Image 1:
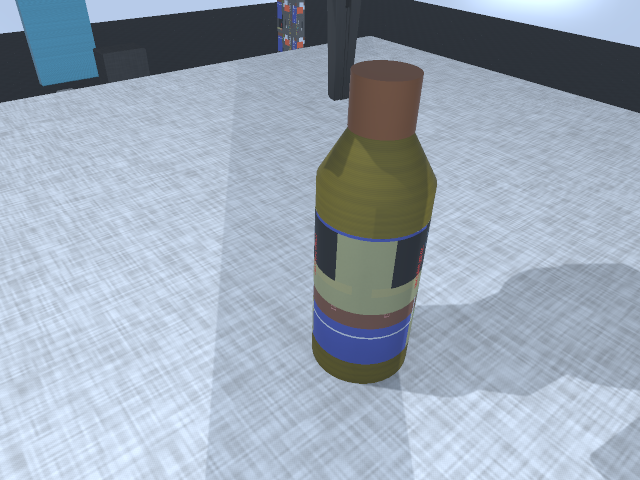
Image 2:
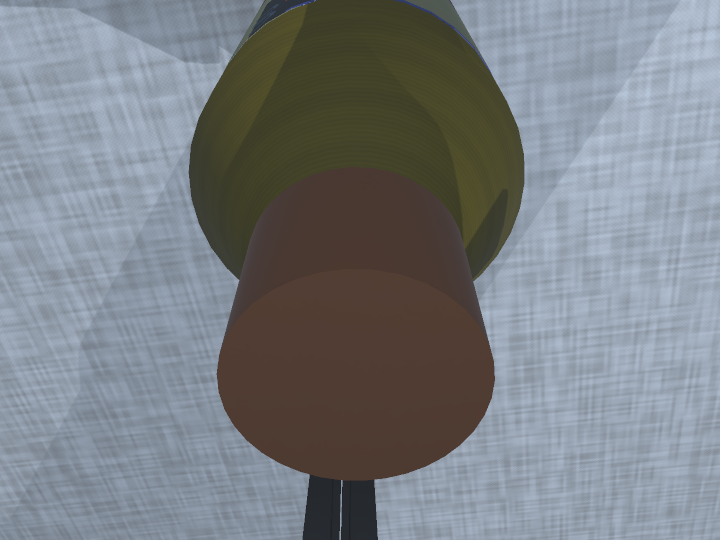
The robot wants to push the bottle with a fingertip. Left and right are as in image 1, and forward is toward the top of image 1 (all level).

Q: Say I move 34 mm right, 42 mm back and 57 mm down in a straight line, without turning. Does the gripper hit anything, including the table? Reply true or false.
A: true
